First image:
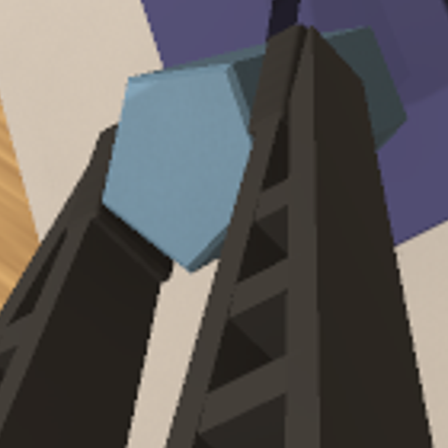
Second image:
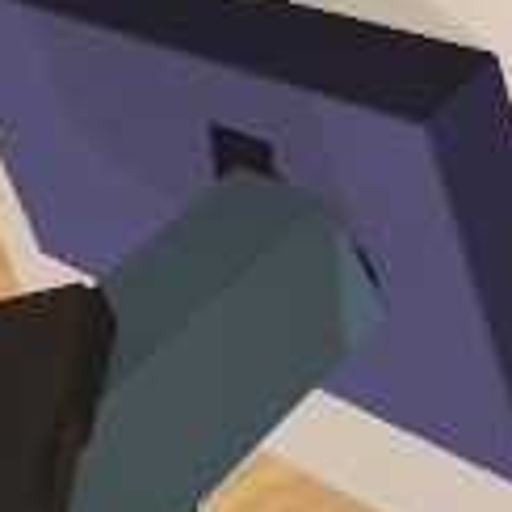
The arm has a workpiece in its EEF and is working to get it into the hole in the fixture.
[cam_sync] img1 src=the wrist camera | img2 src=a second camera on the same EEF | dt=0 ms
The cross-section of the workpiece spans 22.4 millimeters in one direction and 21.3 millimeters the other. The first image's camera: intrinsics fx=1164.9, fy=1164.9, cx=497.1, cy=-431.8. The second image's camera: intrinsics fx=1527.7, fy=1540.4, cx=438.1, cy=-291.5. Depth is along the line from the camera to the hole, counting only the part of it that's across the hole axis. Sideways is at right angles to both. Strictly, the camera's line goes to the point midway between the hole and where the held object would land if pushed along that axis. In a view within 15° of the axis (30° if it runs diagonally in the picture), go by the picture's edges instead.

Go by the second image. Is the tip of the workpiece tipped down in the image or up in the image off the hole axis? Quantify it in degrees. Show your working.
Tip at (308, 251)
30 mm back along its center line: (91, 450)
If it were straight, that would be at (95, 462)
The difference has a component of 11.2 px up in the image
At about 10.86 px/mm, that's 11.2 / 10.86 = 1.0 mm
Its rear end leans asin(1.0 / 30) = 2° that way, so its tip points down in the image
Final answer: down, 2°

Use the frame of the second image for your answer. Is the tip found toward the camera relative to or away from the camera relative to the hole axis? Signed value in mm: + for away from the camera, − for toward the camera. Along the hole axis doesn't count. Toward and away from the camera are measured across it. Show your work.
The second image: tip at (308, 251), hole at (285, 219)
The first image: tip at (337, 99), hole at (328, 54)
Let g be the gap along the axis, d the offset away from the second image's camera, and s the offset downward in the second image
s ≈ 4.2 mm
In the second image it looks 0.4 mm out along the axis: 0.9 g + 0.44 d - 0.01 s = 0.4
In the first image it looks 6.4 mm across the axis (down is positive): -0.63 d + 0.78 s = 6.4
Solving: g = 2.9 mm, d = -5.0 mm
Final answer: -5.0

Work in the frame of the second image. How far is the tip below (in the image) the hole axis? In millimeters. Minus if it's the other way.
4.2
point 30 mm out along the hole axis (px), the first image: (220, 88)
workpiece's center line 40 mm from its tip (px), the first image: (192, 155)
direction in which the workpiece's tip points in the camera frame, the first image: [0.29, 0.26, 0.92]
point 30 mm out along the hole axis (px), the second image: (79, 416)
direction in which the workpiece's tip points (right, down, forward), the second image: [0.62, -0.38, 0.68]
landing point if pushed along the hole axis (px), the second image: (325, 233)
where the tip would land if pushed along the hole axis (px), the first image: (345, 96)
